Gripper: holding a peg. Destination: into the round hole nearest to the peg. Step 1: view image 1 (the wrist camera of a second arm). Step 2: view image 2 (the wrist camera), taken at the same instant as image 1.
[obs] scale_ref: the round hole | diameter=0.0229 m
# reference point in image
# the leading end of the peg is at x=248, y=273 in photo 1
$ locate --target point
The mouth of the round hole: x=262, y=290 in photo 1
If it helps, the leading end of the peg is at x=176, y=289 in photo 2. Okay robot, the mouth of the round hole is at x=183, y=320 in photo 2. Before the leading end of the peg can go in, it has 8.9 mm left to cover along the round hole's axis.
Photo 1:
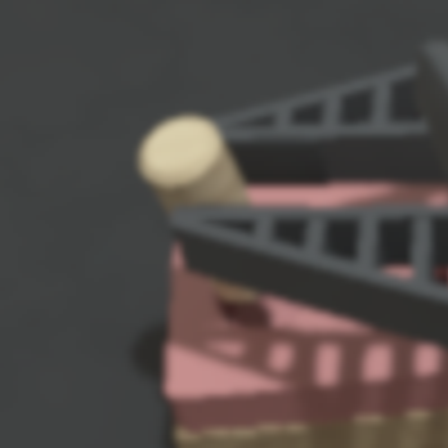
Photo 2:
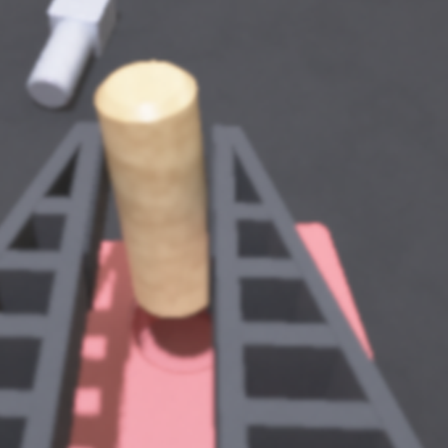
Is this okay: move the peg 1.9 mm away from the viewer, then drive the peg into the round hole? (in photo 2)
No. That move goes the wrong way. Tilt the peg's back end 7° to the right and 7° toward the viewer, pivoting on its tip. Move the peg 1.9 mm toward the viewer. Then guide it straight in.
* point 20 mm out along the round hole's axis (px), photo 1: x=250, y=239
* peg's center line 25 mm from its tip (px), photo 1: x=216, y=217
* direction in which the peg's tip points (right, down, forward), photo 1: [0.36, 0.70, 0.62]
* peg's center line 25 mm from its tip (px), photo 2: x=163, y=202
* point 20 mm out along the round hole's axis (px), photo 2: x=185, y=265
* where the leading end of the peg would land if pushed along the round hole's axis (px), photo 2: x=176, y=312
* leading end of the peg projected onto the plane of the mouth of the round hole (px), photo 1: x=254, y=295
